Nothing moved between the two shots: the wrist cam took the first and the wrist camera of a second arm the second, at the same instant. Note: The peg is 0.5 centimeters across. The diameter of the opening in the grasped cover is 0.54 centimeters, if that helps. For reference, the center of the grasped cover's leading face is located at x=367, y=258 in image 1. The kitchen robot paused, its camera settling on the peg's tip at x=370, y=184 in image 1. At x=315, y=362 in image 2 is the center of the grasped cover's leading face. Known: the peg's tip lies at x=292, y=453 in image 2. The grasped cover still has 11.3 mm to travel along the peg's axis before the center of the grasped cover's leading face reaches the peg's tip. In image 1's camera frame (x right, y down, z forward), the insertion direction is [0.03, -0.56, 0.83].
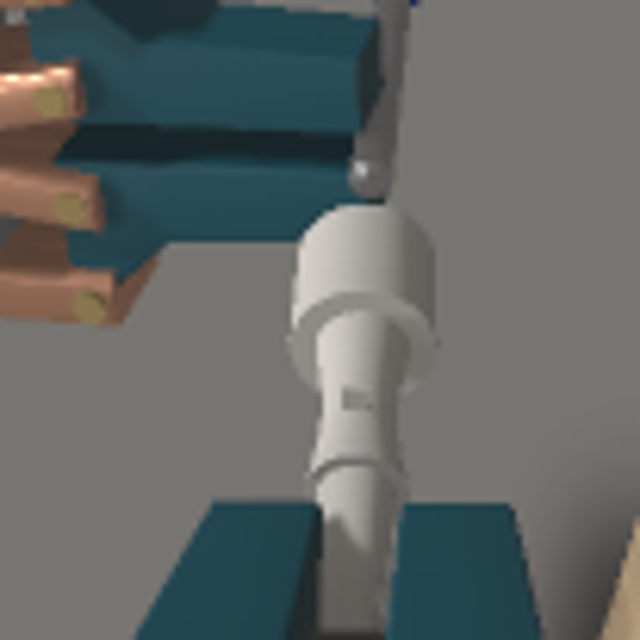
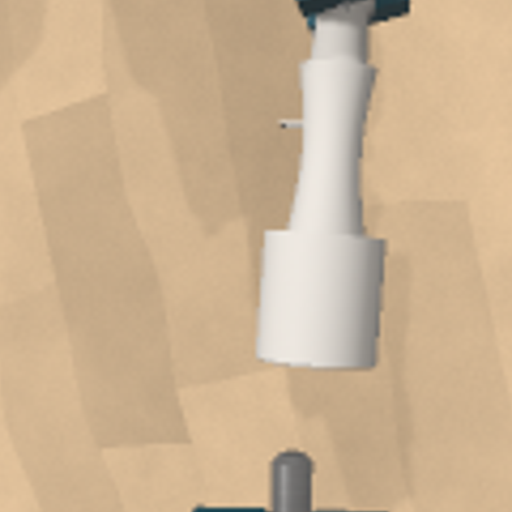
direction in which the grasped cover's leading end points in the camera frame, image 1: [0.00, -0.61, 0.79]

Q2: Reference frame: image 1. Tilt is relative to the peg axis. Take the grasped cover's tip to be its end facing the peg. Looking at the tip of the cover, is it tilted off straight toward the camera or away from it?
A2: Toward
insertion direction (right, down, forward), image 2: [-0.02, 0.99, 0.15]
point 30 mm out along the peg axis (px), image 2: x=296, y=206
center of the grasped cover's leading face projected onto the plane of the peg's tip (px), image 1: x=373, y=205

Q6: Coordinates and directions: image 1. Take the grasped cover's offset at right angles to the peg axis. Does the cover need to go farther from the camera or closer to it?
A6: Closer to the camera, by 2.6 mm.
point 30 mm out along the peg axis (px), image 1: x=351, y=340

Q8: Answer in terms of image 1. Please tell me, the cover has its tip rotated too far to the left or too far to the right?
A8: Too far to the left.
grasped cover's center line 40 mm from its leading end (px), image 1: x=355, y=528

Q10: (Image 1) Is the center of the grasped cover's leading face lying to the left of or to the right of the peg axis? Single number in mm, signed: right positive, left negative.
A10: 0.6
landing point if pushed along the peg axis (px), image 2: x=314, y=453
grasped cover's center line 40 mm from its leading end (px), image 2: x=341, y=34

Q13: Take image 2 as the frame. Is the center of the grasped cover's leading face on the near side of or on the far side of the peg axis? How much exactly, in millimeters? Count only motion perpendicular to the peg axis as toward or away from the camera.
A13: 0.0 mm

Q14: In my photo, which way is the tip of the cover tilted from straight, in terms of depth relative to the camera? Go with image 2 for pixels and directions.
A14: Toward the camera

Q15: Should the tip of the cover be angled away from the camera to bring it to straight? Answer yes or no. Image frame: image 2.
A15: yes
